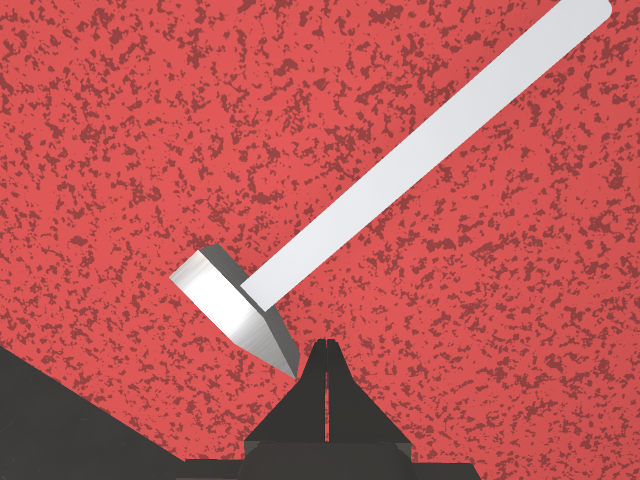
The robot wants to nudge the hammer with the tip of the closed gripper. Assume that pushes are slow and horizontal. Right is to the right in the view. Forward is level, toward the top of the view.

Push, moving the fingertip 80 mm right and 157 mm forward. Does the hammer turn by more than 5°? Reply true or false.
true

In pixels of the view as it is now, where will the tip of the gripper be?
[478, 74]

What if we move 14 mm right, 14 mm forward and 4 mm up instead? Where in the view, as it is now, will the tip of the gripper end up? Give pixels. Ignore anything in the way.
[350, 328]

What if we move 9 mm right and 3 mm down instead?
[340, 343]
